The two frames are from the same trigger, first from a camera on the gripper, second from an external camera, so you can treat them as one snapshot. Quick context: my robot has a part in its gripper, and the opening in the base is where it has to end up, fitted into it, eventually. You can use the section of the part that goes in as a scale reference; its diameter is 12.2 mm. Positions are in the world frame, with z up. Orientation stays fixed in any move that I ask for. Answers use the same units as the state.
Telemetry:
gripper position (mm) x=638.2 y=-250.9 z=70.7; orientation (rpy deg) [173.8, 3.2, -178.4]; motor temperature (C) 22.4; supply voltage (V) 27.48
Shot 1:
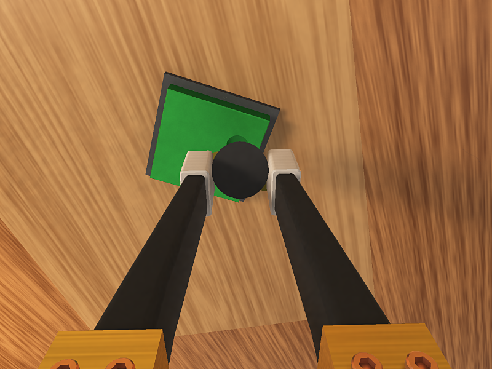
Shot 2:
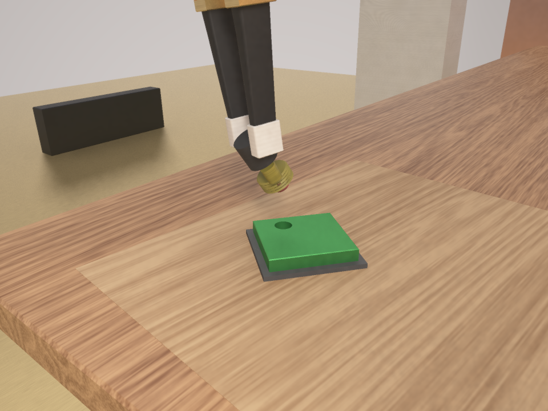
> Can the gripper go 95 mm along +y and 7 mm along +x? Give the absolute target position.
x=645.2 y=-155.9 z=70.7
